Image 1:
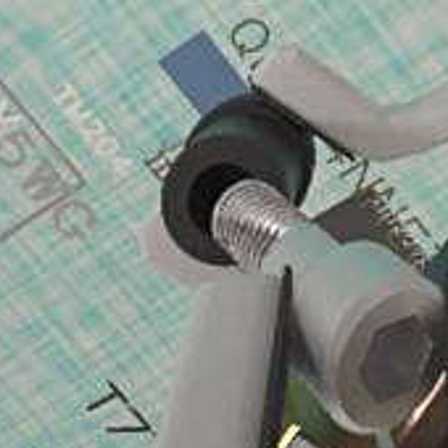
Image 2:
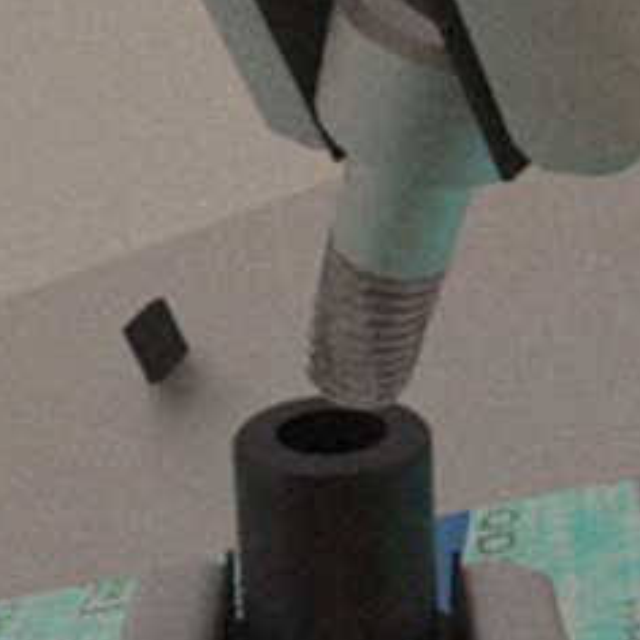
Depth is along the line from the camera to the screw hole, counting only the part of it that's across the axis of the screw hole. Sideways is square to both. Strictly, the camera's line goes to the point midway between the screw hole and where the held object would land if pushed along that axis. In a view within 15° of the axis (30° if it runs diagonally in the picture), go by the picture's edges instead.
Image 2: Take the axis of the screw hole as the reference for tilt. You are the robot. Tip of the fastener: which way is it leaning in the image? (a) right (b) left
b

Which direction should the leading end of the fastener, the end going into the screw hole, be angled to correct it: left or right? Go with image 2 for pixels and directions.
right

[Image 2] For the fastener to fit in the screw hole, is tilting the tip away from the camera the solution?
No

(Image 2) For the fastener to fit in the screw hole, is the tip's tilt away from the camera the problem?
Yes

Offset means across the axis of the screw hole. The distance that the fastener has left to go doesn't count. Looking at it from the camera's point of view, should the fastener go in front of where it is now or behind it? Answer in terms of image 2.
behind

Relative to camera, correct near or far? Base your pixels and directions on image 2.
Far

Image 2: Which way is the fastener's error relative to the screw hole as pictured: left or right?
Right

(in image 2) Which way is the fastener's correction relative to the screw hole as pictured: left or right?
Left

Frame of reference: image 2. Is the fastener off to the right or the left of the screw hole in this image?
The right
